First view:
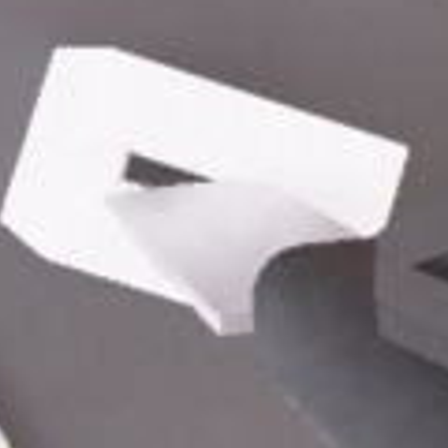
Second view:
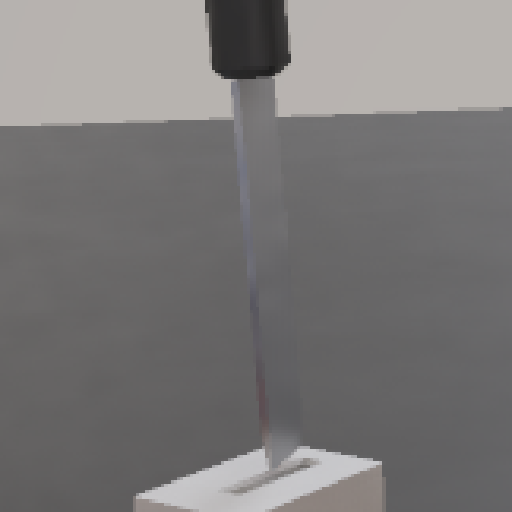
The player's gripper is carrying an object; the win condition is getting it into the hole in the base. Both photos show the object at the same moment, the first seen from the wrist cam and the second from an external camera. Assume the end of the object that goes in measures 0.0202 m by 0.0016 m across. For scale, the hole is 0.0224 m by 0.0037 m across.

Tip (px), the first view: (175, 189)
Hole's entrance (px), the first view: (211, 193)
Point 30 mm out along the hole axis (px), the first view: (274, 216)
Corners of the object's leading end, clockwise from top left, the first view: (104, 193), (245, 178), (246, 184), (104, 200)
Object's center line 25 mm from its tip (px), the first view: (217, 220)
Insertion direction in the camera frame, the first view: [-0.15, 0.08, 0.98]
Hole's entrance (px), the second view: (271, 475)
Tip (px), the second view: (285, 458)
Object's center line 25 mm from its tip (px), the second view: (274, 332)
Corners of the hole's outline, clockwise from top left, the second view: (223, 490), (302, 458), (317, 461), (238, 493)
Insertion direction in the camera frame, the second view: [-0.01, 0.98, 0.22]
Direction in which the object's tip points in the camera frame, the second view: [0.04, 0.98, 0.19]
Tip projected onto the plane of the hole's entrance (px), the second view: (285, 468)
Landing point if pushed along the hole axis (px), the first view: (172, 187)

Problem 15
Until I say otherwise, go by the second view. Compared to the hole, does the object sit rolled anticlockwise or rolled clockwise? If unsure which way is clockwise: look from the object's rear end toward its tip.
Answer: Anticlockwise

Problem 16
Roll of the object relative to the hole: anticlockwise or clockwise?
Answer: Anticlockwise

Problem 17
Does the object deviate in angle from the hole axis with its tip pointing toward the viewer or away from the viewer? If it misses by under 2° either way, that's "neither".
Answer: Toward

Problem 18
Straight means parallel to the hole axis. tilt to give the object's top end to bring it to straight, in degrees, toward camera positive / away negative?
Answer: +3°

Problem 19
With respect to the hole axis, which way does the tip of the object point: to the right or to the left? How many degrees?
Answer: Right, 2°

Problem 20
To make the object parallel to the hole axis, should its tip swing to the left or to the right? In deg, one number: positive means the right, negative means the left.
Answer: -2

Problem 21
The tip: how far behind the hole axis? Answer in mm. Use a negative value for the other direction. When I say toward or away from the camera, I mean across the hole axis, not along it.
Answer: 4.2

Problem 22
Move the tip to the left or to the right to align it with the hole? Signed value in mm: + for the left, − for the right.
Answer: 2.7

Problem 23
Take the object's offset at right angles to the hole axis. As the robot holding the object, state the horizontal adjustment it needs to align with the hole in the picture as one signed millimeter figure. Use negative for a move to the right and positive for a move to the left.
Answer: +2.7 mm
